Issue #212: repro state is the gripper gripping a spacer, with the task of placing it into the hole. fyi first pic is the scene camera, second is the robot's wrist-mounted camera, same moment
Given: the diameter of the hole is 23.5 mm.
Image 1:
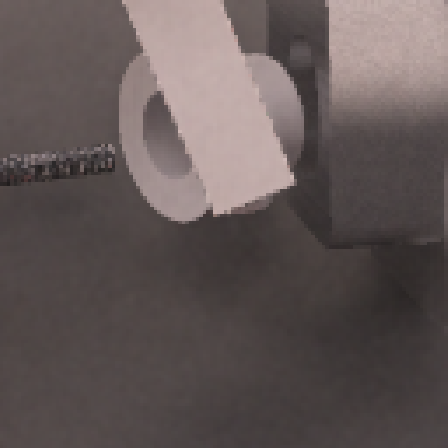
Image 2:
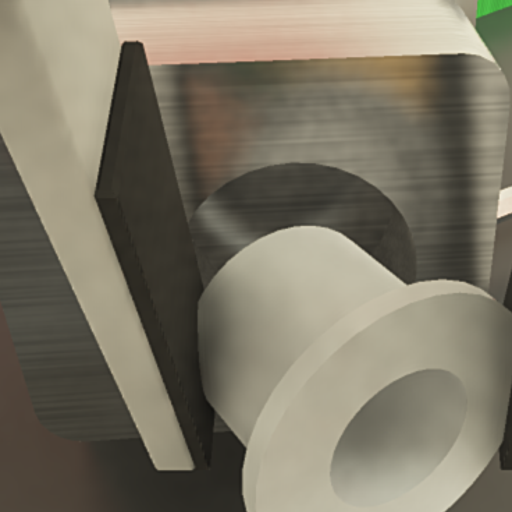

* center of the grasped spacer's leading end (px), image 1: (264, 115)
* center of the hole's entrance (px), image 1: (303, 107)
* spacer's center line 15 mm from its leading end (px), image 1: (187, 131)
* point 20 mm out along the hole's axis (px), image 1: (176, 113)
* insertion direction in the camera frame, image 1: [0.96, -0.08, 0.27]
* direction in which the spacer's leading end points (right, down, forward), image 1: [0.72, -0.23, 0.66]
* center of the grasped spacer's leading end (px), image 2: (283, 324)
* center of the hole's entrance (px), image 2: (297, 277)
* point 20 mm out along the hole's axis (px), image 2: (313, 409)
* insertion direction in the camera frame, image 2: [-0.11, -0.65, 0.75]
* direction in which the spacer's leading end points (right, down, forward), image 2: [-0.56, -0.57, 0.61]
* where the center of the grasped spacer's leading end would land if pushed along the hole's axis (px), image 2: (280, 289)
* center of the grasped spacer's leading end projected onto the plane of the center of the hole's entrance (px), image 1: (301, 113)

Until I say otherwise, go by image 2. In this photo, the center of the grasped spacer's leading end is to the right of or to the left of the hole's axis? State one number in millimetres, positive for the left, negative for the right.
+1.8

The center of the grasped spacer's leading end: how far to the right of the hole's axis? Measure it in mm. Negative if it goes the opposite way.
-1.8

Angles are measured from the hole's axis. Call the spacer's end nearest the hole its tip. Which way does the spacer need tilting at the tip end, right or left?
Right

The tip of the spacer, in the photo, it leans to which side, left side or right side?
left

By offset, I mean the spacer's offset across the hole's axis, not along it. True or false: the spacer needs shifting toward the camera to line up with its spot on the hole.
True

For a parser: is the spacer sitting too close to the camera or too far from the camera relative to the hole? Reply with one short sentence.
It is too far from the camera.

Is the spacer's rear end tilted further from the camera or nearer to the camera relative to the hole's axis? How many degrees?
further, 3°

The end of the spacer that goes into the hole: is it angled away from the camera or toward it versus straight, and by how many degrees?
Toward the camera, 3°
